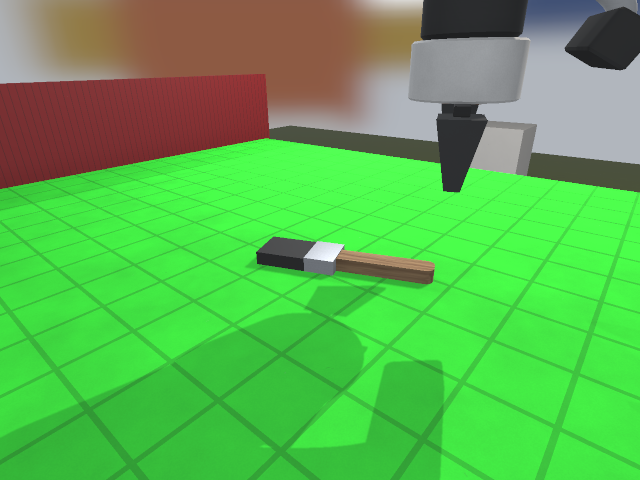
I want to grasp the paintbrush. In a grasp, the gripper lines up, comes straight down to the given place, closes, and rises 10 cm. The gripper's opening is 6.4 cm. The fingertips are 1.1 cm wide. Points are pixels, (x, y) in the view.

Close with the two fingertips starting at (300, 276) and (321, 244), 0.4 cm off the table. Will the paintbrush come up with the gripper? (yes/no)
yes
